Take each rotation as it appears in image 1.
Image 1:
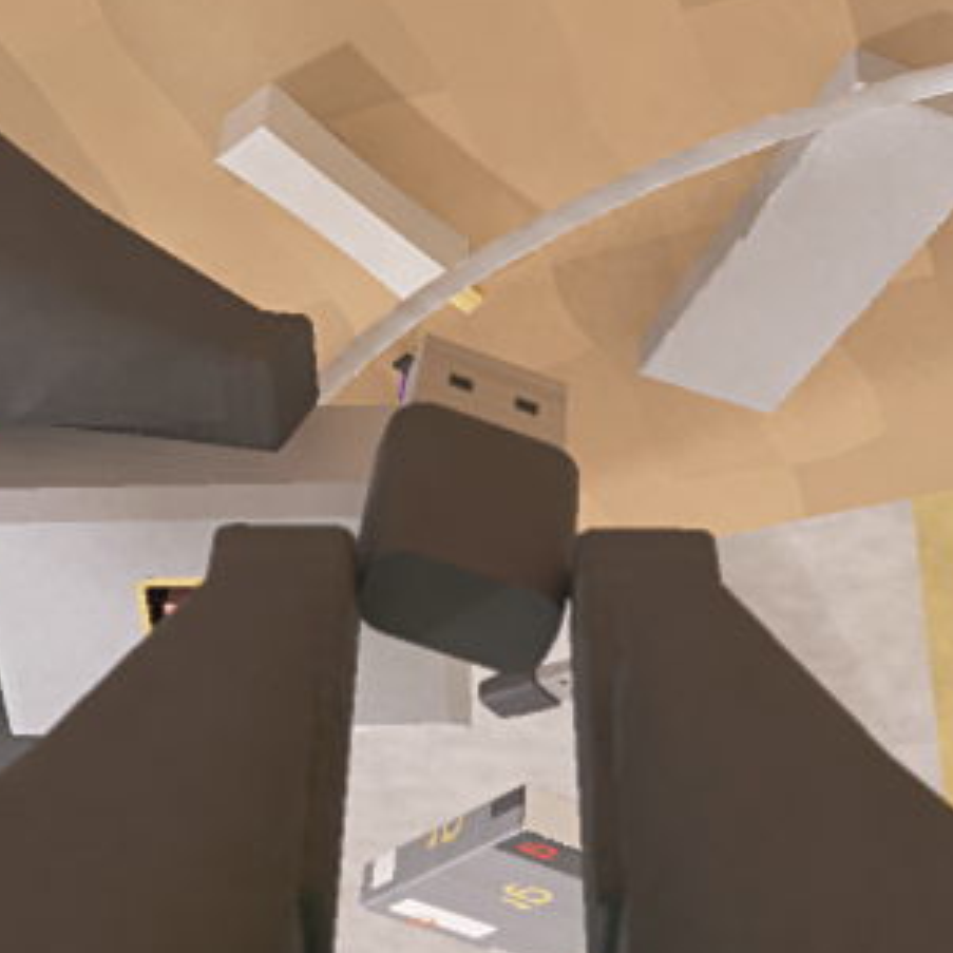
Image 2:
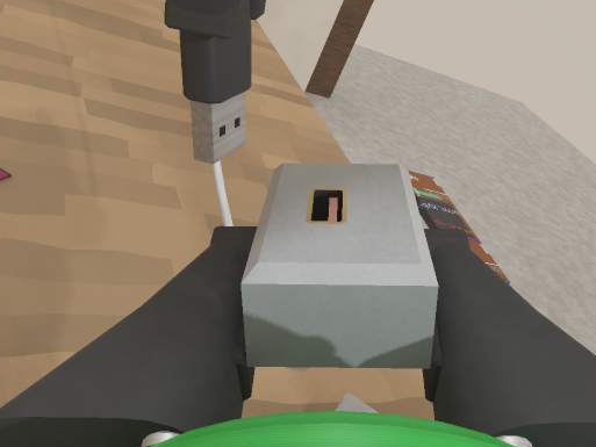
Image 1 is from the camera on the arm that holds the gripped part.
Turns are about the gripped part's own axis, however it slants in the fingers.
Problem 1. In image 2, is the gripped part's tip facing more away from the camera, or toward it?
away

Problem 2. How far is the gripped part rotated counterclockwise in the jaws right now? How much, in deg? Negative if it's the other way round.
-20
